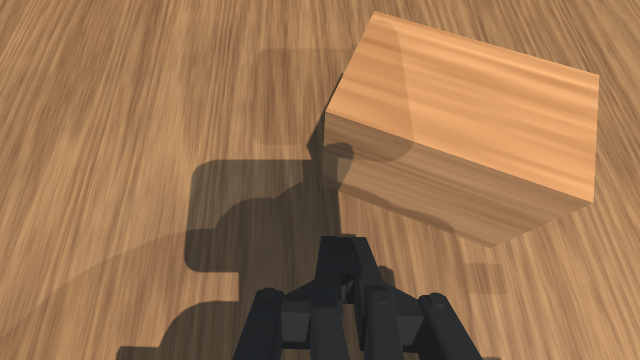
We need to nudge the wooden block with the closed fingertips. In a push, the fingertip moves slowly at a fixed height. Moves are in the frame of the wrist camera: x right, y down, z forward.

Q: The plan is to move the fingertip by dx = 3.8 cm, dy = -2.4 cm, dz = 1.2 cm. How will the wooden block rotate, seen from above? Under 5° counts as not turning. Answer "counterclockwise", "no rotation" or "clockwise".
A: counterclockwise

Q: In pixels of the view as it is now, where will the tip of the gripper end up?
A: [430, 186]

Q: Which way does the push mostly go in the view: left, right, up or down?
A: right

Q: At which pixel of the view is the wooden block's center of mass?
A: [436, 139]
